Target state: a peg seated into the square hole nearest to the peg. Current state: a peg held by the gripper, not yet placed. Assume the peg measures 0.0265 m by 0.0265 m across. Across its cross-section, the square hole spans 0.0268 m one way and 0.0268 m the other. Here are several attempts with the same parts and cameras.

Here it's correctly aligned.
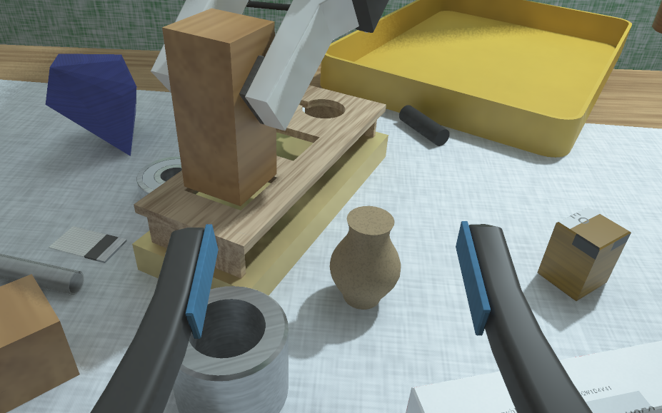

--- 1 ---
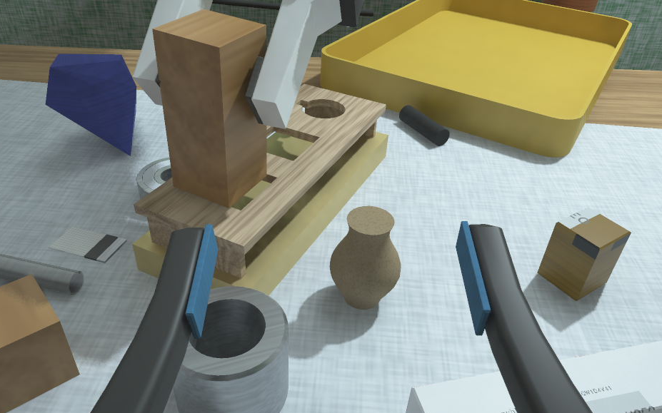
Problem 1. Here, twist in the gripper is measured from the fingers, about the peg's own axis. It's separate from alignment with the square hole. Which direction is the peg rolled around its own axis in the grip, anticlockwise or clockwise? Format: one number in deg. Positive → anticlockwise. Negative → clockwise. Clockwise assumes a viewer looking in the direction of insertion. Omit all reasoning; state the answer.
-12.9
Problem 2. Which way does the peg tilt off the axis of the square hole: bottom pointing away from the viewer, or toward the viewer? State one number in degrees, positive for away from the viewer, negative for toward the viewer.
1.3
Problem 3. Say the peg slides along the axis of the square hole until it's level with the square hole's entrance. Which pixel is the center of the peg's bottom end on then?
(221, 183)

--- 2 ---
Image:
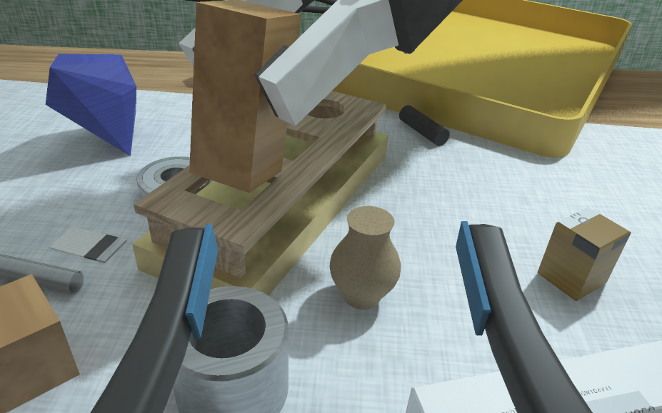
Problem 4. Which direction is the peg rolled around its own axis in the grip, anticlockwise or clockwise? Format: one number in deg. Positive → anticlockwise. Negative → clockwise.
20.5
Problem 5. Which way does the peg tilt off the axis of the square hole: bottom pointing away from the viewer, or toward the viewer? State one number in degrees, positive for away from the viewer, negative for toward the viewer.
-8.0
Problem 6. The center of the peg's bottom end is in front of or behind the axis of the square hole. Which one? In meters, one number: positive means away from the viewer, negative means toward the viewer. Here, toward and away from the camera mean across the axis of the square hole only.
-0.001
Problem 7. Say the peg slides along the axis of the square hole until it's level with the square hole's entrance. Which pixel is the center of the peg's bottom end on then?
(237, 184)

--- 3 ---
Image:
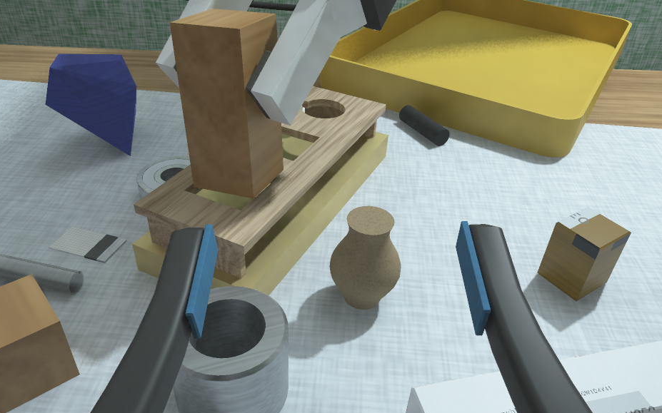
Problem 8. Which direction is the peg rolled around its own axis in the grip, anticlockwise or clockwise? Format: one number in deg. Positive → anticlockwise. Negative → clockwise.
7.9
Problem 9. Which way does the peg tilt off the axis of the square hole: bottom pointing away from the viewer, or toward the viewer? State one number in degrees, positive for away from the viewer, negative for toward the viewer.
-6.0
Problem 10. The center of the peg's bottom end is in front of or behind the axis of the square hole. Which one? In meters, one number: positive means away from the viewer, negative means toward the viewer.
0.001
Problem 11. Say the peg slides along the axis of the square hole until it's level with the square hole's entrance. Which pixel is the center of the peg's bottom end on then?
(240, 182)

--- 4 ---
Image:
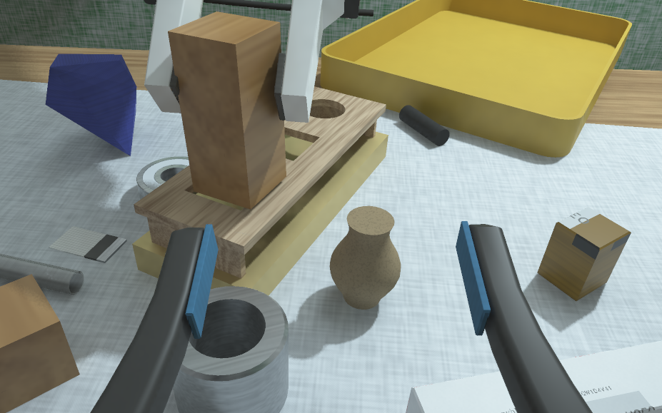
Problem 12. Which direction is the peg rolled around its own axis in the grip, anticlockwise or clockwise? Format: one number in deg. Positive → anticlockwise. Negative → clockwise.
-22.8
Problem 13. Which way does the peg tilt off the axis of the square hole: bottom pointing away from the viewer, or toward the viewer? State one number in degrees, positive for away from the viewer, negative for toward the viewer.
-1.2
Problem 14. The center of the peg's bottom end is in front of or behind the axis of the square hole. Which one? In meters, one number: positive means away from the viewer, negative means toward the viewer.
-0.003
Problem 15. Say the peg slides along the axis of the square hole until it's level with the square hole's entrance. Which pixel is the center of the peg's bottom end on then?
(241, 187)

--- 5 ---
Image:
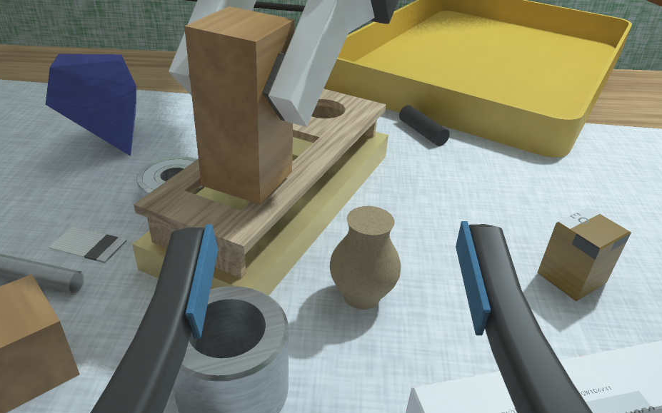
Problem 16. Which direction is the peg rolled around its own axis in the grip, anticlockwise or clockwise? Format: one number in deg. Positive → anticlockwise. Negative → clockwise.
0.0
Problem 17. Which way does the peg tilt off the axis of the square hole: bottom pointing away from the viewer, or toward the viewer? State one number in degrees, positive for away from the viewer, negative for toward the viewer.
0.4
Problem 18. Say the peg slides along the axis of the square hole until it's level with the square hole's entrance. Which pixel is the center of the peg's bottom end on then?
(248, 184)

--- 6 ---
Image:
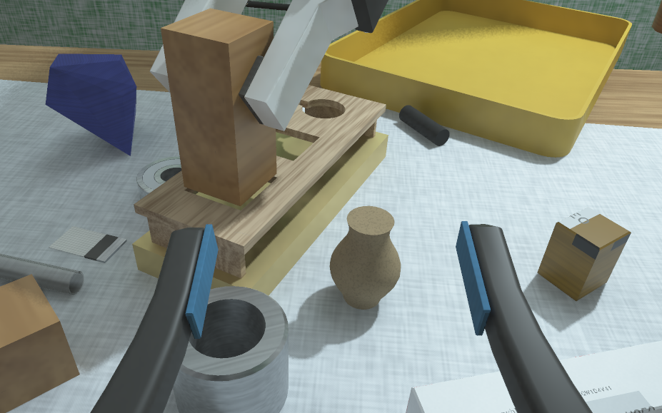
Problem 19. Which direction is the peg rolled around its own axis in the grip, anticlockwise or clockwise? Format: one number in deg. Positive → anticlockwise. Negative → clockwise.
0.0
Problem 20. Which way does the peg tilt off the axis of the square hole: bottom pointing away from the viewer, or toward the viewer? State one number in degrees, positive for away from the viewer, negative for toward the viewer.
0.2
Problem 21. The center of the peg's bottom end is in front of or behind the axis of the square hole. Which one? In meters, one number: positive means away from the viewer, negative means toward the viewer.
0.000
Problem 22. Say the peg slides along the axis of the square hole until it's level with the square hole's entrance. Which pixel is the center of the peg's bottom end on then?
(231, 183)

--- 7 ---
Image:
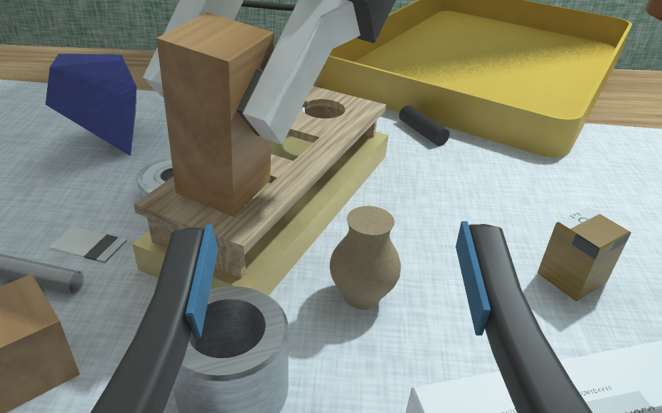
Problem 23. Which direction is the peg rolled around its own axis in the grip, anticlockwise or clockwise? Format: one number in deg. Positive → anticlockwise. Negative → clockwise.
0.0
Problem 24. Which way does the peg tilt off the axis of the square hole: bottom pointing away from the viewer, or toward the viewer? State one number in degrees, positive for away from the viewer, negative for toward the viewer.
5.3
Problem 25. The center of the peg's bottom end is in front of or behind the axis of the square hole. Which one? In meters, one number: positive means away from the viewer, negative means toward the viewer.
-0.004
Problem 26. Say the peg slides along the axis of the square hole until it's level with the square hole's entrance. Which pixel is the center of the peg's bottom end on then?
(224, 190)
